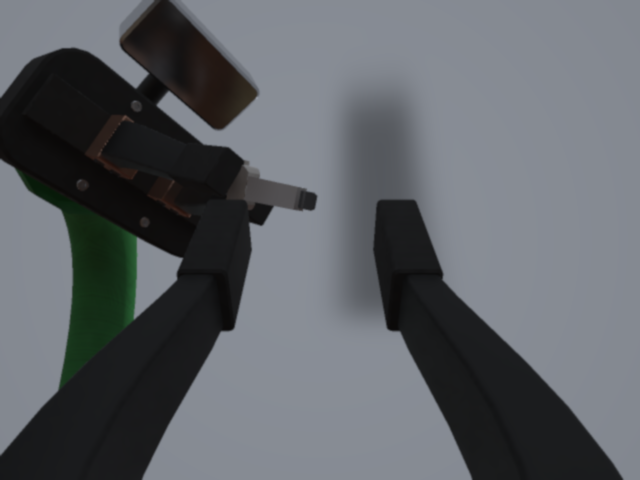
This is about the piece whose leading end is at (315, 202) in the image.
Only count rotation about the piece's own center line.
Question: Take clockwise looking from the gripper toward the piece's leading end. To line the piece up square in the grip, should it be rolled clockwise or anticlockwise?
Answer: Anticlockwise
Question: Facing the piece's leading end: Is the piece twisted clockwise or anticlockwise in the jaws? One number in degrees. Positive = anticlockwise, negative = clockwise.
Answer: 24
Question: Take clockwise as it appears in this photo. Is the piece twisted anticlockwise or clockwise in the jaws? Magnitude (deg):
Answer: Anticlockwise, 24 deg
